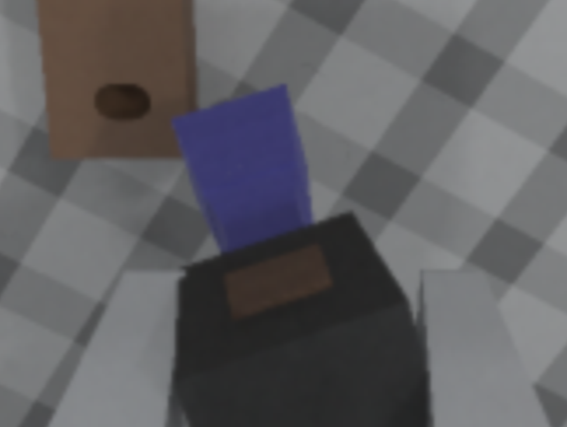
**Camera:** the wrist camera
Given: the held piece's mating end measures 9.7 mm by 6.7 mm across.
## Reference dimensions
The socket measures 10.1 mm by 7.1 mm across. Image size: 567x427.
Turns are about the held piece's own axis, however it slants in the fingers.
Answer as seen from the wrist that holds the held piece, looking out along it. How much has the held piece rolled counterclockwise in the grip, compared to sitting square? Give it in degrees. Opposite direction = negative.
+12
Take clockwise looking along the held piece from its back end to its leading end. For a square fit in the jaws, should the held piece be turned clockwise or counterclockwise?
clockwise
